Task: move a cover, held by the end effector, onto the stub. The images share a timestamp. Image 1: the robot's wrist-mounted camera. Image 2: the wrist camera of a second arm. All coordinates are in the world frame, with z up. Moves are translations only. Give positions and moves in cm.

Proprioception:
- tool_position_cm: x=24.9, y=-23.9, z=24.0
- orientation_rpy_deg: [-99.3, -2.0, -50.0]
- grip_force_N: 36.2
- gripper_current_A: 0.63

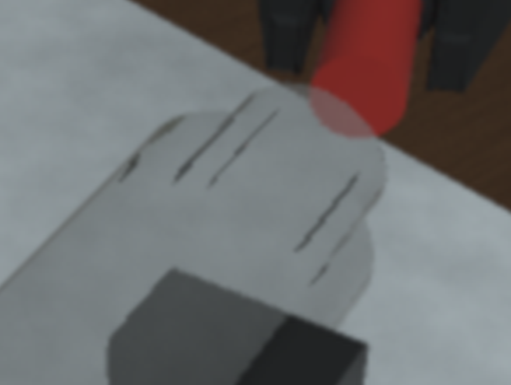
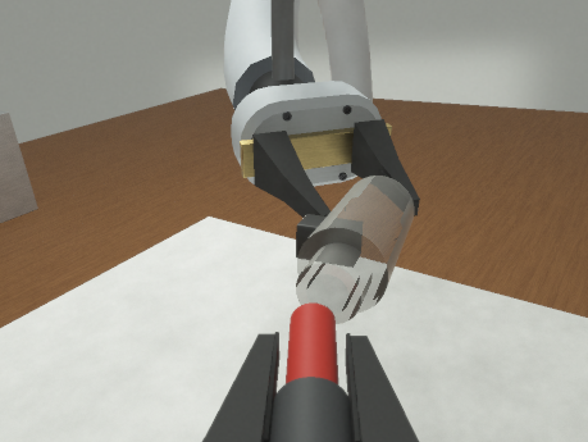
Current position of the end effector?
x=24.9, y=-23.9, z=24.0
